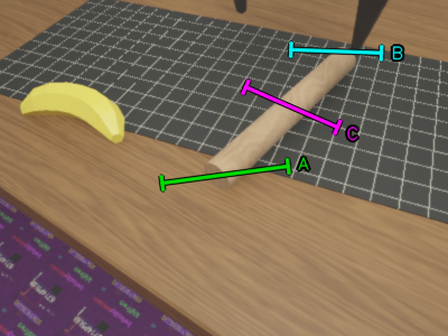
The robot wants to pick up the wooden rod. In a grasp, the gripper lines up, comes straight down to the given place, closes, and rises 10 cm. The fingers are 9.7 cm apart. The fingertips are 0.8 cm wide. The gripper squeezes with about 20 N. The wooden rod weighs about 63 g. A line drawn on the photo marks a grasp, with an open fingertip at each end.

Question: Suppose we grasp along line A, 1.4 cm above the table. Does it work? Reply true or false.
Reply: false
